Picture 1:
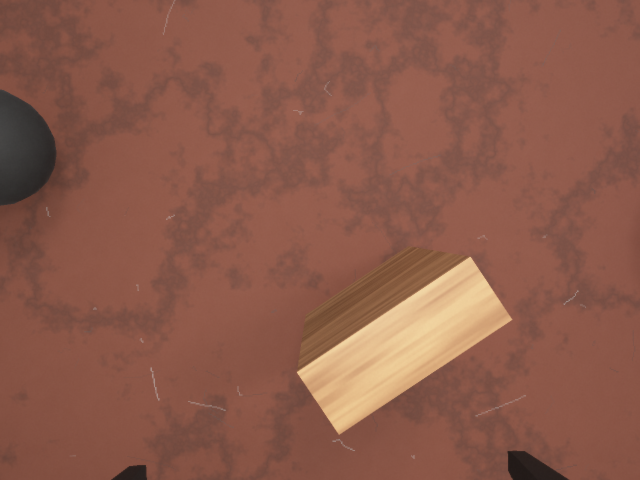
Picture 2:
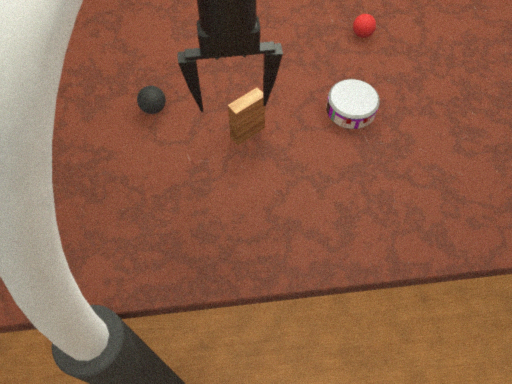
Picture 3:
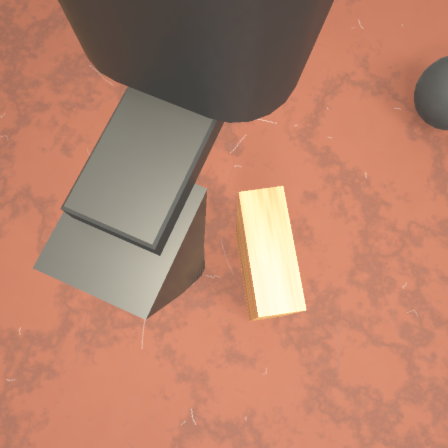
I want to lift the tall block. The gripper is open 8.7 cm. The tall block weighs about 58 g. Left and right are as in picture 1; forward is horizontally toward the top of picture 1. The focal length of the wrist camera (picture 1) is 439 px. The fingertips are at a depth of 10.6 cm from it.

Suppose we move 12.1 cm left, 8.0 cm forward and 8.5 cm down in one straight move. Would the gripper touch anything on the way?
Yes

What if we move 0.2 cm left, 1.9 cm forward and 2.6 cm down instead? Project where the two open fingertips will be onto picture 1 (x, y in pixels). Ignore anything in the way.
[173, 363] and [463, 353]

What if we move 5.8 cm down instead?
[207, 388] and [440, 379]

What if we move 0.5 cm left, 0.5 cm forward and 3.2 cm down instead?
[169, 401] and [447, 391]
